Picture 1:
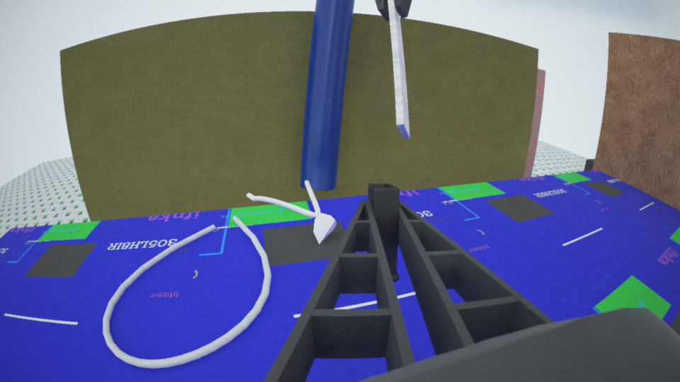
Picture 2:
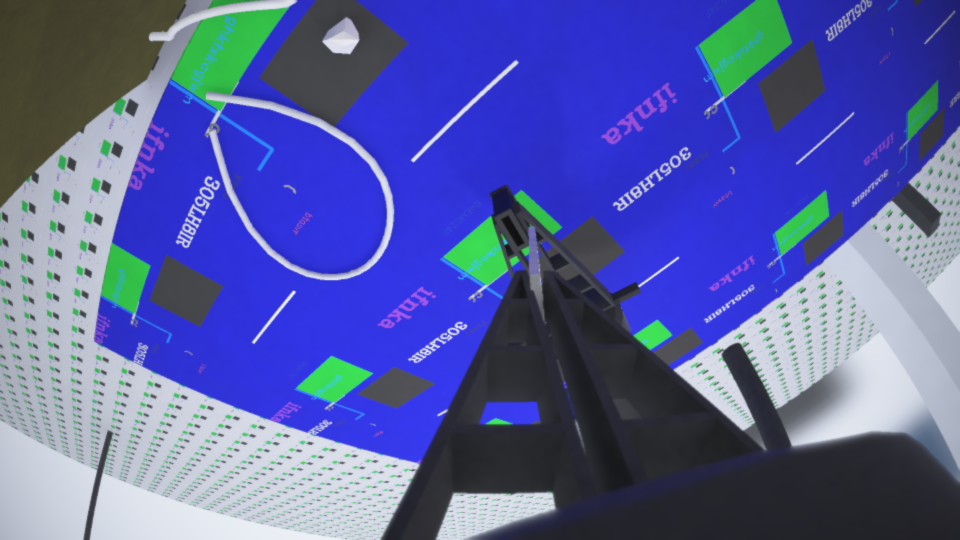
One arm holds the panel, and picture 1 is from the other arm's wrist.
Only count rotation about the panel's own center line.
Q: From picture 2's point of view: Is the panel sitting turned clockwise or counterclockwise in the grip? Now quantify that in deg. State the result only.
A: Counterclockwise, 9°
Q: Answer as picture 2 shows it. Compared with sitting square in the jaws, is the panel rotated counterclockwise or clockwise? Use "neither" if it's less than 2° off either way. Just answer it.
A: Counterclockwise
